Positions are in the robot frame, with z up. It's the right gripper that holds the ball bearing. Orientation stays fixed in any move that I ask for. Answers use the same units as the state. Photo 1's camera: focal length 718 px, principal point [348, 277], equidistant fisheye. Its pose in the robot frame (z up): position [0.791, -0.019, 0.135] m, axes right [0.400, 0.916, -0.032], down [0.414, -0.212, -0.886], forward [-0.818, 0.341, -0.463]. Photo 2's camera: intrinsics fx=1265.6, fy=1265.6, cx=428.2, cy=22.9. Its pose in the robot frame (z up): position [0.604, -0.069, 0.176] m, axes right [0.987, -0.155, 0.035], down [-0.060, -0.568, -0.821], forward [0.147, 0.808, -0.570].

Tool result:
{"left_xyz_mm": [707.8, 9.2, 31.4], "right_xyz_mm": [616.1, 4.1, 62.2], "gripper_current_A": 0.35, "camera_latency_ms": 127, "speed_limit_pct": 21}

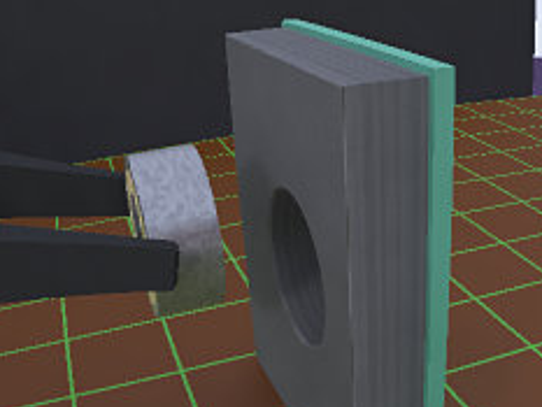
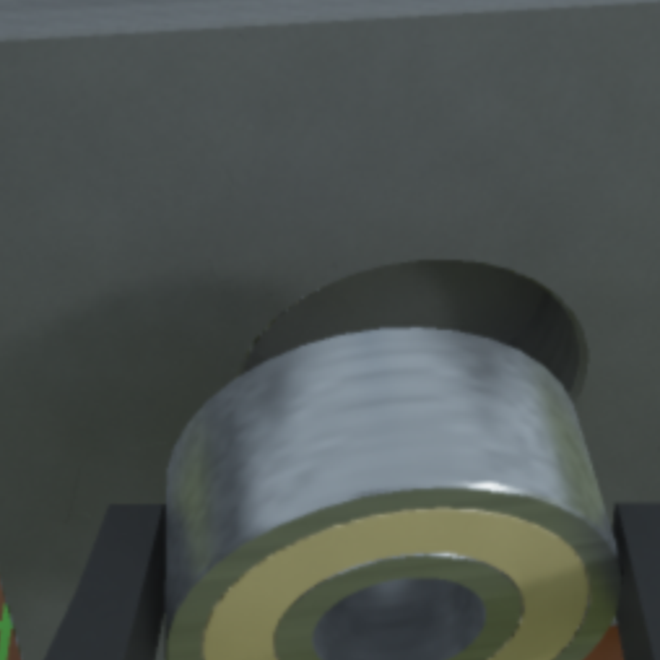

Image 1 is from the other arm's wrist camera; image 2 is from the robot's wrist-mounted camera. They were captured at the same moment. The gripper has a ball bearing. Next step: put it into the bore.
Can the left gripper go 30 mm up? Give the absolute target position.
[707.8, 9.2, 61.4]
